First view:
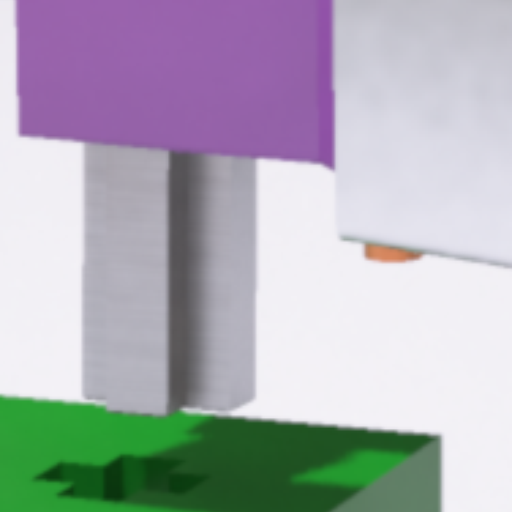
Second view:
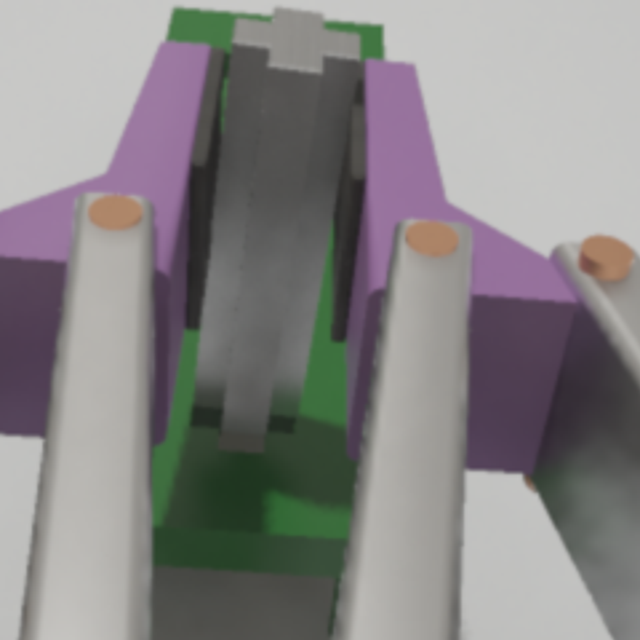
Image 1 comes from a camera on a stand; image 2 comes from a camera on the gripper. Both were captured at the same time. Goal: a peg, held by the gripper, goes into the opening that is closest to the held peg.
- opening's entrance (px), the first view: [121, 477]
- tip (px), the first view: [168, 400]
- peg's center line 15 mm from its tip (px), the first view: [169, 217]
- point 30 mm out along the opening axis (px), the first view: [115, 115]
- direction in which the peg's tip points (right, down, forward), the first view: [-0.02, 0.99, 0.14]
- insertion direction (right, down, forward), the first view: [0.00, 0.98, 0.19]
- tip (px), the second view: [246, 397]
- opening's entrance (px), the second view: [243, 414]
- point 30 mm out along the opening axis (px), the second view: [256, 225]
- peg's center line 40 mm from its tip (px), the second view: [285, 120]
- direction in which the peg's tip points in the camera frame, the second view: [-0.14, 0.79, 0.60]
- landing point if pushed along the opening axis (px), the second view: [243, 437]
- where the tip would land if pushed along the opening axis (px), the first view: [170, 481]

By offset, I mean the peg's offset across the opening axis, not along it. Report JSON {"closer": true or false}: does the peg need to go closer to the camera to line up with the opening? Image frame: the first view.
{"closer": false}

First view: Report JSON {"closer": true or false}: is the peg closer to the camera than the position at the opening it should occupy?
{"closer": true}

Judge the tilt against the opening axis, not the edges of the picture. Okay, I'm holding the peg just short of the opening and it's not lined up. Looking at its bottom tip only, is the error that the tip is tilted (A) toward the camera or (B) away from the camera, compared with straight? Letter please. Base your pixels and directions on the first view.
A

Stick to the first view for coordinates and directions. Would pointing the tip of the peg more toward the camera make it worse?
Yes

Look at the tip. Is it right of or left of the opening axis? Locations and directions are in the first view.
right

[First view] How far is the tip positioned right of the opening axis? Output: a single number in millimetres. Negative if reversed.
3.9

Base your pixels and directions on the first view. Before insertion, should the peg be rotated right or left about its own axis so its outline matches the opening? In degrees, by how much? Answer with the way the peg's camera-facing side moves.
0°
